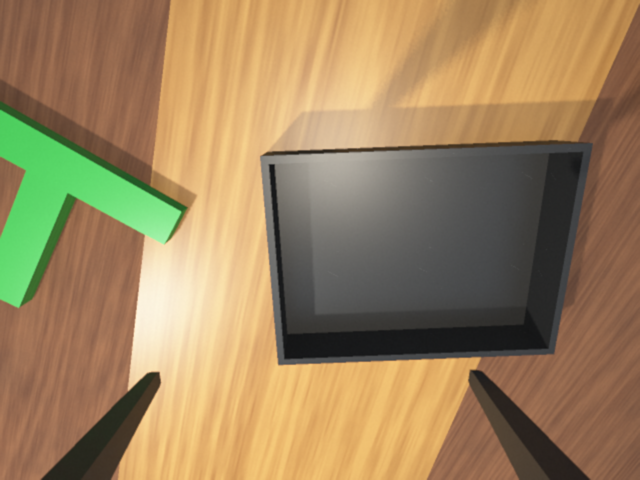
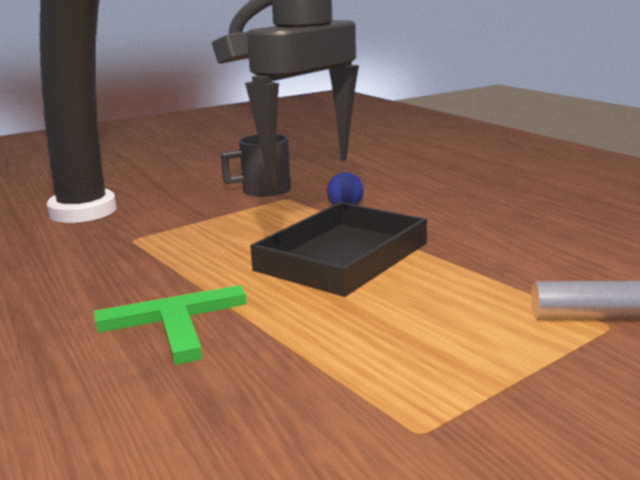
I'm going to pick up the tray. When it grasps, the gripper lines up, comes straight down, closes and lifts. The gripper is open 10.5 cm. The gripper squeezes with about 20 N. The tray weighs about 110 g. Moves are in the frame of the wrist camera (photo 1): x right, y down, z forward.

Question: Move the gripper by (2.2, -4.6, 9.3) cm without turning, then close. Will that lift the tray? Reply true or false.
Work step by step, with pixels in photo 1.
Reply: Open fingertips: (265, 240) and (442, 239)
Their height above the table: 1.0 cm
Way in: clear.
The fingers overlap it by 2.1 cm from their tips.
Width at the pads: 0.3 cm
Once gripped, the pads press on it head-on.
Weight: about 110 g
Center of mass: (411, 251), 8.1 cm horizontally from the middle of where it's gripped
The pads can hold that.
Answer: true
